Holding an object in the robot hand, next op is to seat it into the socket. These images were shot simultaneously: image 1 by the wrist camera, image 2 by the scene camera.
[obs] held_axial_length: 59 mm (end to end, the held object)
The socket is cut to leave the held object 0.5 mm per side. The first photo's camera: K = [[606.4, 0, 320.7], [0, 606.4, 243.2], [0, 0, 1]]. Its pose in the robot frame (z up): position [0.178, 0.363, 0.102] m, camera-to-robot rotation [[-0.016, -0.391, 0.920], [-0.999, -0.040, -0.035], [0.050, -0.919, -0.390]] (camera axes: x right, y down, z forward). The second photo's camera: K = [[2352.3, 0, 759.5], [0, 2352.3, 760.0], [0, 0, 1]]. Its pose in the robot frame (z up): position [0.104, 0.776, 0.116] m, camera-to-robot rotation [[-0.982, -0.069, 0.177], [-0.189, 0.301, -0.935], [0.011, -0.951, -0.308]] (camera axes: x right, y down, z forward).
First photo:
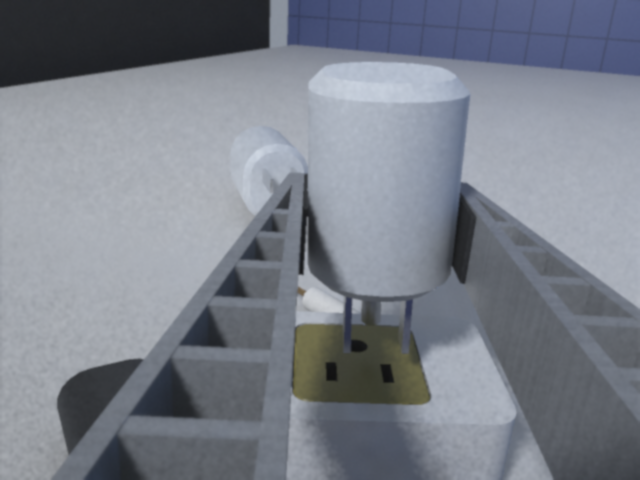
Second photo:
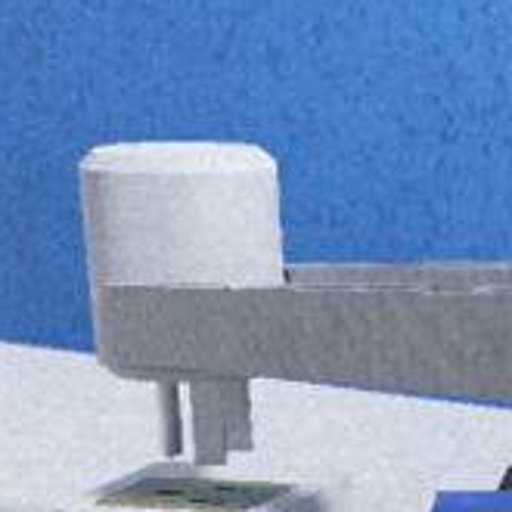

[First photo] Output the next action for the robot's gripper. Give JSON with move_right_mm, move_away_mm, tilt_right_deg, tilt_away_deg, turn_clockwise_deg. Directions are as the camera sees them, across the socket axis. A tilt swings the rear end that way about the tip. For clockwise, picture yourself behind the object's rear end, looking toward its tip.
{"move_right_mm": -2.9, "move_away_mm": -0.3, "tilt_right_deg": 2, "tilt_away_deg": 0, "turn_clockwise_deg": 0}
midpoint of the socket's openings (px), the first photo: [357, 359]
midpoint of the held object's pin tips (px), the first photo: [372, 334]
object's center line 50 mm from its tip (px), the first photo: [384, 117]
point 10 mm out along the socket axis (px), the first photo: [360, 322]
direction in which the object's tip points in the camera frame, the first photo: [-0.01, 0.92, 0.39]
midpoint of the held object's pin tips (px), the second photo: [200, 456]
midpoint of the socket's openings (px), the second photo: [196, 494]
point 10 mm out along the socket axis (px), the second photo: [193, 443]
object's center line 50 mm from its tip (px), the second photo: [180, 197]
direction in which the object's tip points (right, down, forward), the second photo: [0.00, 0.94, 0.34]
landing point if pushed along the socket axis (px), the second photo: [202, 491]
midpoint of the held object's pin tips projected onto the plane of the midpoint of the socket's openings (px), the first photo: [370, 360]
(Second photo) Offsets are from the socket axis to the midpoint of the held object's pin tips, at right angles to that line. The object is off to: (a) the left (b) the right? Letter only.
b
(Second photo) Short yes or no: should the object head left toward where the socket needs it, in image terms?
Yes
